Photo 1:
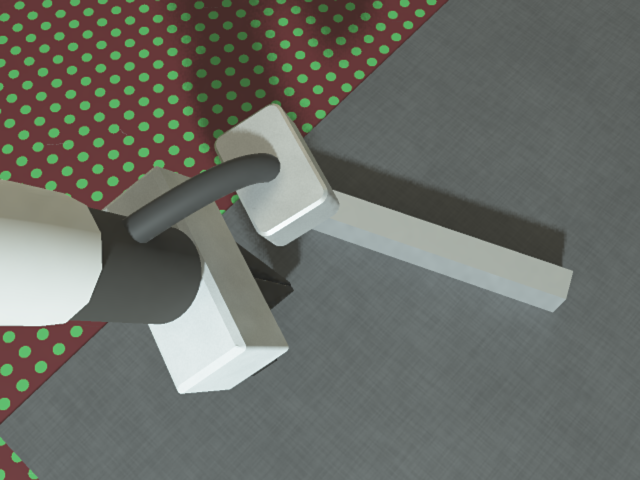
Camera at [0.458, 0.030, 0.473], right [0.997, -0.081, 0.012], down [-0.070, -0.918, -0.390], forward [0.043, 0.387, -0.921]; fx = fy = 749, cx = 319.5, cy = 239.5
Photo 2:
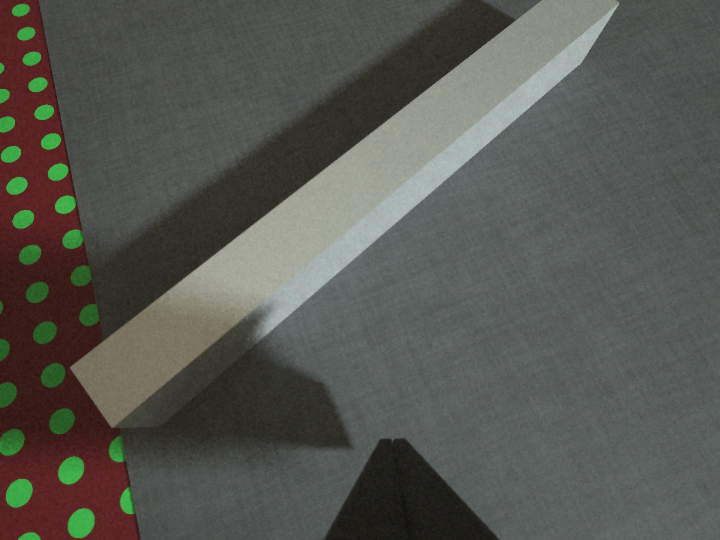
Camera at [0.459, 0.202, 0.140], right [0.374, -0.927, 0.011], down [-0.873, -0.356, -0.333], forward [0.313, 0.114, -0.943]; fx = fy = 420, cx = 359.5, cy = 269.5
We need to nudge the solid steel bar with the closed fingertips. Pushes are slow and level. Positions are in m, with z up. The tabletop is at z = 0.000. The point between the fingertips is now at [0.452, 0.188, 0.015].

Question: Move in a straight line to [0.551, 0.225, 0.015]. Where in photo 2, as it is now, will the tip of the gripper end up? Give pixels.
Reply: [391, 138]

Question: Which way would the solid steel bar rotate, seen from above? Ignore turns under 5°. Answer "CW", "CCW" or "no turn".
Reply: no turn
